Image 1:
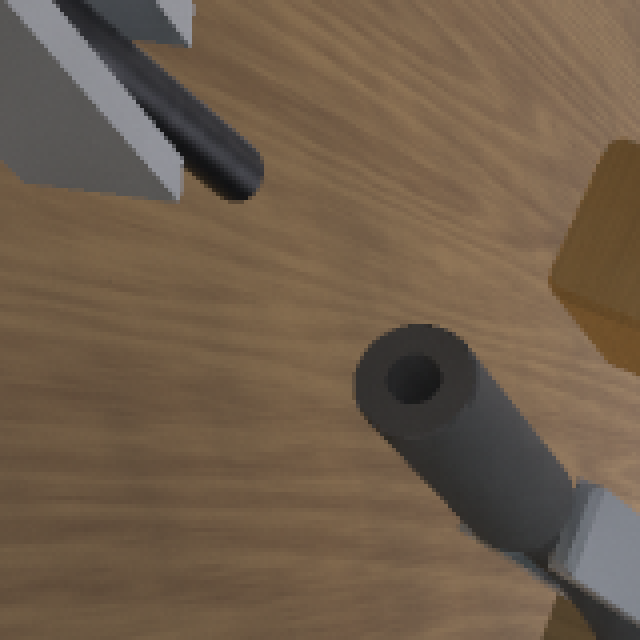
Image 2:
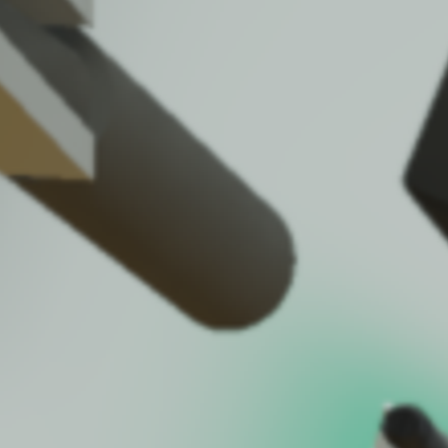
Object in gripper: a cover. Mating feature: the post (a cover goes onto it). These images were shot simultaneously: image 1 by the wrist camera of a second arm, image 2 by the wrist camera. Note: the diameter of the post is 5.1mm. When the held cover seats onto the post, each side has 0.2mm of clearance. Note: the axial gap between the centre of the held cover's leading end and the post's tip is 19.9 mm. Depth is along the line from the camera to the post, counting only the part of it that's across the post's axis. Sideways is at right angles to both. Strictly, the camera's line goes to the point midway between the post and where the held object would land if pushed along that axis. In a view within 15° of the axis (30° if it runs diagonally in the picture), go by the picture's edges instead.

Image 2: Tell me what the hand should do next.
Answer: Tilt the cover's back end 8.5° right and 7.4° towards the camera, pivoting on its leading end. Move the cover 2.5 mm right and 5.8 mm towards the camera. Then push it straight on.
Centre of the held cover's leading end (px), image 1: [414, 379]
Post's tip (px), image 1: [244, 178]
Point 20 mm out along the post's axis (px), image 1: [408, 313]
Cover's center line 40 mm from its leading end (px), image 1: [606, 601]
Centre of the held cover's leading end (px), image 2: [233, 265]
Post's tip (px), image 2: [402, 422]
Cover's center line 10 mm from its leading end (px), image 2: [139, 185]
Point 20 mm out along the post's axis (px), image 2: [300, 300]
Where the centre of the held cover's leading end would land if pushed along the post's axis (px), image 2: [344, 391]
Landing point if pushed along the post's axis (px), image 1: [252, 256]
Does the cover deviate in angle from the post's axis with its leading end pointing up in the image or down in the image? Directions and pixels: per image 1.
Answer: Up
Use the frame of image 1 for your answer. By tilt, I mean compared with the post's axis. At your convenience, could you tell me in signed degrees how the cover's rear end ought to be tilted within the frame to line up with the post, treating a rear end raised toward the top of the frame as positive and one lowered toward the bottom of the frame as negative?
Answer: +10.8°
